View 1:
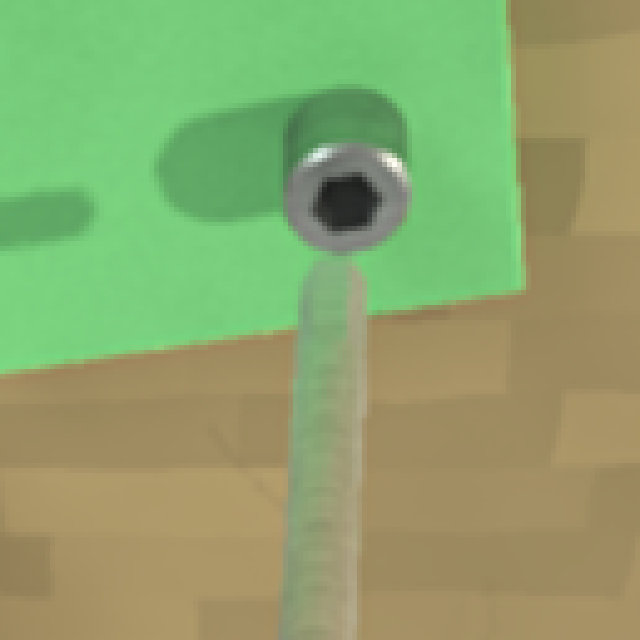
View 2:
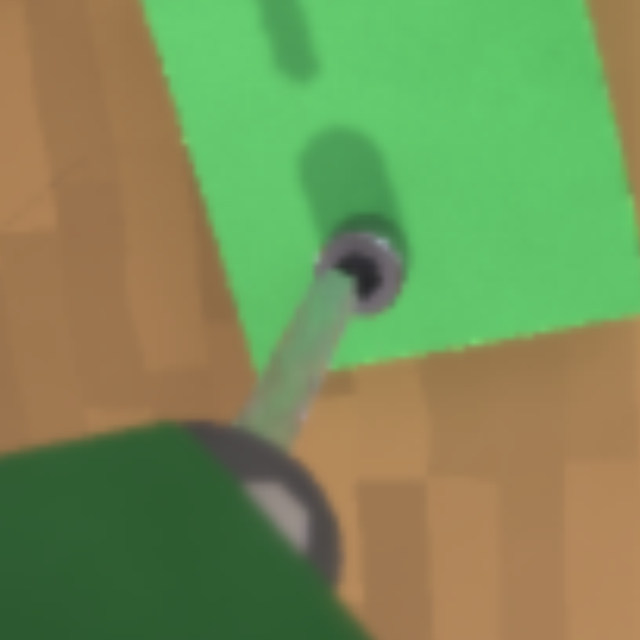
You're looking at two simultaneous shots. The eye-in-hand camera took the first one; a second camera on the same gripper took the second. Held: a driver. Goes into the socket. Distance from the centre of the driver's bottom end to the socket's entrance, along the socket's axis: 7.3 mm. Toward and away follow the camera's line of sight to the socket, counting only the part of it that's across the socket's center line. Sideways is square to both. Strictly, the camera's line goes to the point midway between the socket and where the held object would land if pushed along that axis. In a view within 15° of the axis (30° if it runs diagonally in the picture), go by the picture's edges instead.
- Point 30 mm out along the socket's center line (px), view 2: [306, 384]
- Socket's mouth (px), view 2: [358, 276]

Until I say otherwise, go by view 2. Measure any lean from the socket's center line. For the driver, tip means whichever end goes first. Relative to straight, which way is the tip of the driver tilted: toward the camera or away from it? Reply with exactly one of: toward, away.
away
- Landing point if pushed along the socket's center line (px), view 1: [333, 218]
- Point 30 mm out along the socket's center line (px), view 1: [351, 478]

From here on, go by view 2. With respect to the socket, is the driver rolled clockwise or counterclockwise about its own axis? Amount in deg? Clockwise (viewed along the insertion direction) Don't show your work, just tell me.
6° clockwise

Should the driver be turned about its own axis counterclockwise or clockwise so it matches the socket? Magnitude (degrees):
6° counterclockwise
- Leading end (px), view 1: [333, 281]
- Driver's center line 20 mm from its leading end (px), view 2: [303, 354]
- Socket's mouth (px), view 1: [346, 204]
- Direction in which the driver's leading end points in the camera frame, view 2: [0.30, -0.35, 0.89]
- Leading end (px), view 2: [334, 290]
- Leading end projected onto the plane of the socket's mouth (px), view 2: [345, 268]

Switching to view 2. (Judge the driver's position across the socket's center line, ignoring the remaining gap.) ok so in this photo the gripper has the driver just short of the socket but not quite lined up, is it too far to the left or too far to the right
too far to the left

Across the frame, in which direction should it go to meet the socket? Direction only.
right
